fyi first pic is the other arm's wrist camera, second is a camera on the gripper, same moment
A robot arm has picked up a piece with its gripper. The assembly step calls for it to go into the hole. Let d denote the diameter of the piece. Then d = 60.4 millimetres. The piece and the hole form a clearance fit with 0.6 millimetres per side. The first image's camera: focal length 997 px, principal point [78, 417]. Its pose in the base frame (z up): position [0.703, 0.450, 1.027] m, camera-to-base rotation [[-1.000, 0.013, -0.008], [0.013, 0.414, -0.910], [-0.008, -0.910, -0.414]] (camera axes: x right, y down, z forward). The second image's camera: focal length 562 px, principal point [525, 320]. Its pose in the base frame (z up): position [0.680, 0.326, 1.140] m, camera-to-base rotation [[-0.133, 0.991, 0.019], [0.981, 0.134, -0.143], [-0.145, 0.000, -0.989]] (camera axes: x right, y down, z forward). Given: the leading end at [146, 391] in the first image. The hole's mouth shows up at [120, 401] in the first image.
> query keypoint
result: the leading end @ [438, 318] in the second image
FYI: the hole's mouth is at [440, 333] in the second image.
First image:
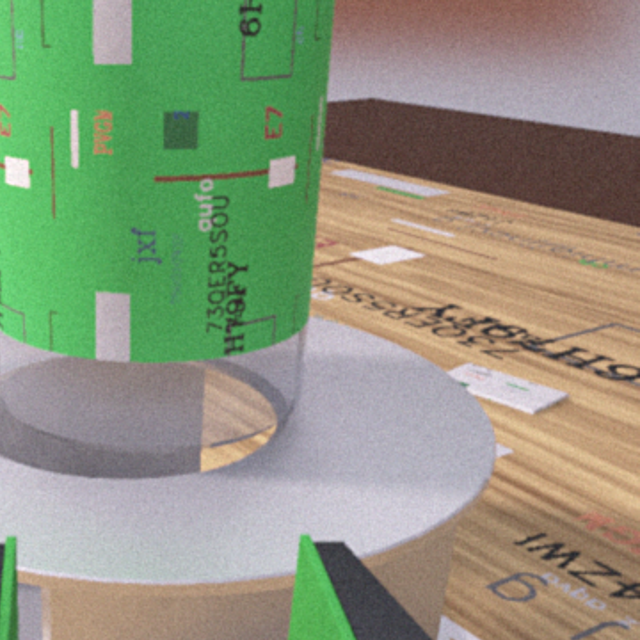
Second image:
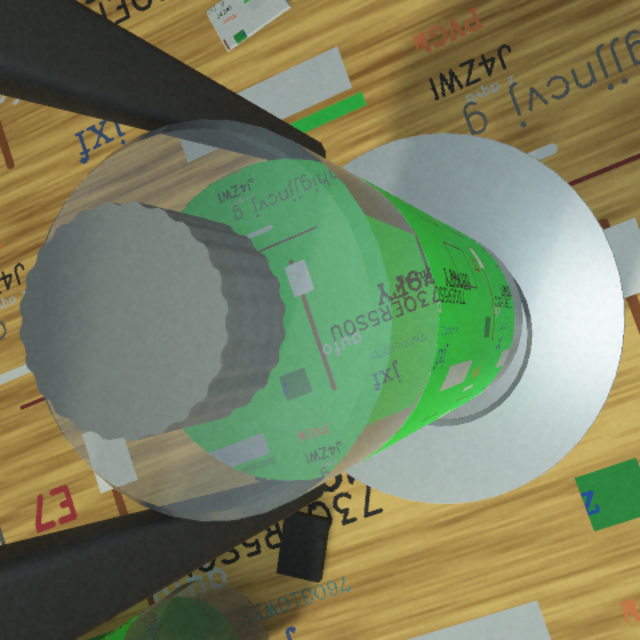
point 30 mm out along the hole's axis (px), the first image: [122, 253]
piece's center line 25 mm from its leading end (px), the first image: [148, 268]
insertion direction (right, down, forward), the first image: [0.01, 0.91, 0.41]
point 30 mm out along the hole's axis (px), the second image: [411, 336]
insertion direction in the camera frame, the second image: [0.14, 0.00, 0.99]
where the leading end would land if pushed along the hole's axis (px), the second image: [440, 318]
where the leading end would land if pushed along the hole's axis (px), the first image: [146, 399]
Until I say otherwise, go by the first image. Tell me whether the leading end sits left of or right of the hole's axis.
right
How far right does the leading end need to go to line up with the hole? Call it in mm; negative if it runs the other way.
-5
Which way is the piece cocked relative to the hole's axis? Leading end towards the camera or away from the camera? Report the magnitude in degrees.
0.9 degrees towards
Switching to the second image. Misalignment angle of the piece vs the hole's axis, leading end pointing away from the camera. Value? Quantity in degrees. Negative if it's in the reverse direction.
-0.9
